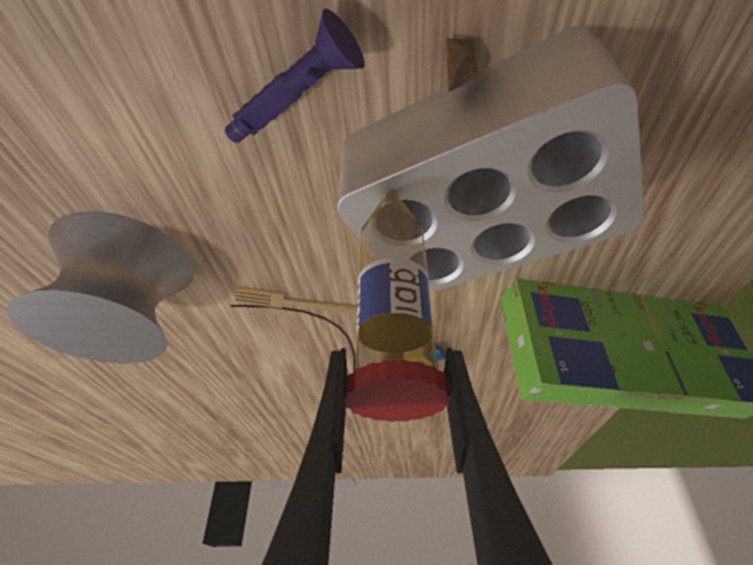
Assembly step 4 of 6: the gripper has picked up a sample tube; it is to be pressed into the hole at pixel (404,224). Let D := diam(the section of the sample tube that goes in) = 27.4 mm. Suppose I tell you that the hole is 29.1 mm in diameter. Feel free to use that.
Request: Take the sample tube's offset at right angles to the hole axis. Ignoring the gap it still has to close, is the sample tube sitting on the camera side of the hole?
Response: Yes
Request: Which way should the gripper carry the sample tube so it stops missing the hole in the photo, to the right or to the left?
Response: It should carry it to the right.
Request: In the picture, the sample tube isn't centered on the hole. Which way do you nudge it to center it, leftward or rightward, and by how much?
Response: Rightward, 6 mm
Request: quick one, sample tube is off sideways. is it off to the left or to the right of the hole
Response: to the left
